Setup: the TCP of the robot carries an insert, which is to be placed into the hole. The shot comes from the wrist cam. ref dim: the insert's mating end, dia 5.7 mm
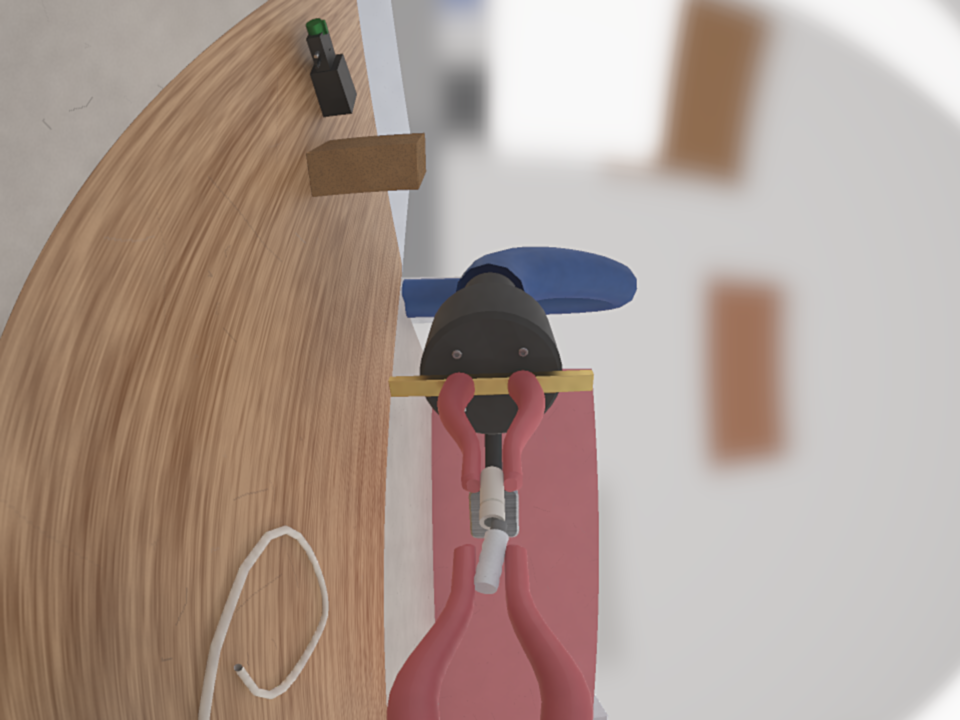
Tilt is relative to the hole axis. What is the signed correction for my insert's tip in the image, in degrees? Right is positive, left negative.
-11°

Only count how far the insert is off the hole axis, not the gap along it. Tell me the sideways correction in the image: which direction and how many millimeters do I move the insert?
Left, 2.5 mm

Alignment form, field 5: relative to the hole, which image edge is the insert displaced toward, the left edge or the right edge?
Right edge

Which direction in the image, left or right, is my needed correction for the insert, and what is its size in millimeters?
Left, 2.5 mm
